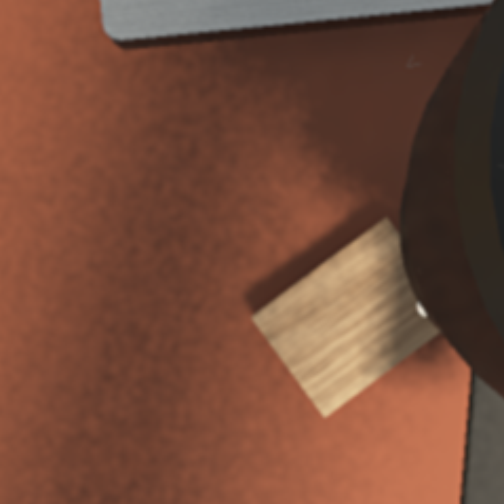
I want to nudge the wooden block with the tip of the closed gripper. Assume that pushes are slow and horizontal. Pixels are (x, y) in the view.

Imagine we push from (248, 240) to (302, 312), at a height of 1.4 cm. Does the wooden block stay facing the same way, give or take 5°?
No.
